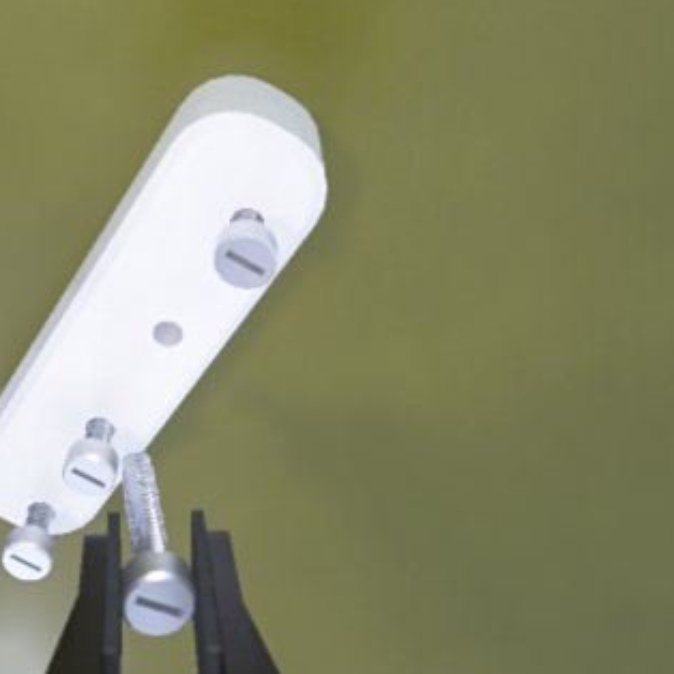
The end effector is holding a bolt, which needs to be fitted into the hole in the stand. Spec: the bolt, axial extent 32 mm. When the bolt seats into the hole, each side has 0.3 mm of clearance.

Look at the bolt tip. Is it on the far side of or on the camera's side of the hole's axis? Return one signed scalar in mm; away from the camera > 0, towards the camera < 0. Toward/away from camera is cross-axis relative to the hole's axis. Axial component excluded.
+10
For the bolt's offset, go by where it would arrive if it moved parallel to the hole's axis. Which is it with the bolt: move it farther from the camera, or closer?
Move it closer to the camera, 10 mm.
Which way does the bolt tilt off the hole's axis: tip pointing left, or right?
left
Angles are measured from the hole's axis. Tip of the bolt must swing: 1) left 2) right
2
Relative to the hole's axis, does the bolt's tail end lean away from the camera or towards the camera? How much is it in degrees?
10° towards
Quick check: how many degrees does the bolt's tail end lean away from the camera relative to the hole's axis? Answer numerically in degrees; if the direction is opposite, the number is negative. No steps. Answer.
-10
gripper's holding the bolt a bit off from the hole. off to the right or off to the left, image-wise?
to the left
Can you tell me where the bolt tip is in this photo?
(136, 464)
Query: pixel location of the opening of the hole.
(168, 334)
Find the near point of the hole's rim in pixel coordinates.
(170, 320)
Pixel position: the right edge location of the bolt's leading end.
(151, 465)
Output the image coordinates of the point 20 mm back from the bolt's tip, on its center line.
(149, 544)
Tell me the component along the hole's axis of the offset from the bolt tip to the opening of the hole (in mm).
22
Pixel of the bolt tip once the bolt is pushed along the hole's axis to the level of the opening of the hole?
(151, 379)
